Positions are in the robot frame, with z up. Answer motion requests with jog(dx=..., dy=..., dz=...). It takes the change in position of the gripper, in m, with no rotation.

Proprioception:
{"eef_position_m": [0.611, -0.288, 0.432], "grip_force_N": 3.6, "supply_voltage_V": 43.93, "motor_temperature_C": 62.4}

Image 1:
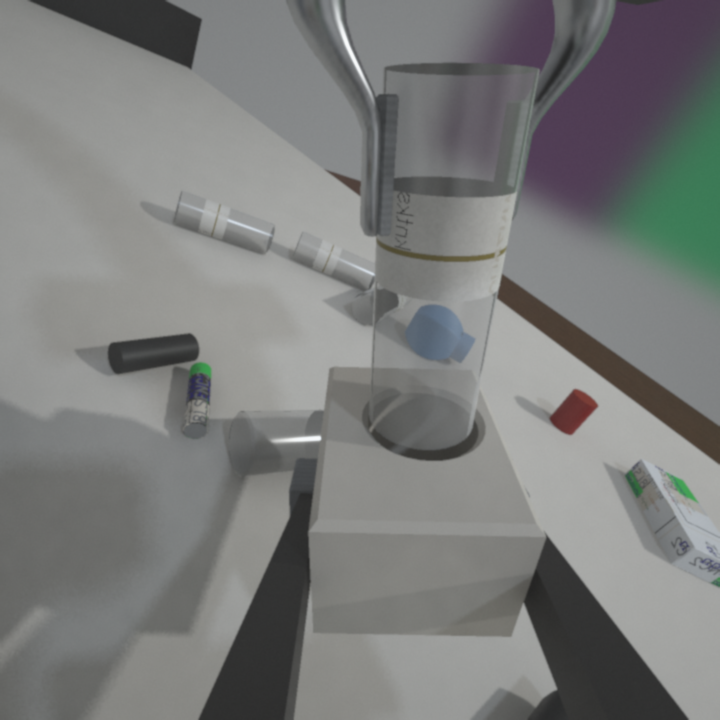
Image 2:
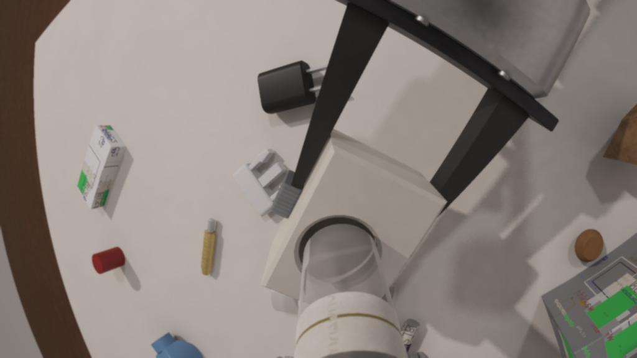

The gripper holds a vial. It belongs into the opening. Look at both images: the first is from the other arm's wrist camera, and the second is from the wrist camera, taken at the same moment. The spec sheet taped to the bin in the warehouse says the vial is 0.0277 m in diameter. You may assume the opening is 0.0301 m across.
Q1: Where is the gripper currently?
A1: [0.611, -0.288, 0.432]

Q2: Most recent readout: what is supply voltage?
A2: 43.93 V
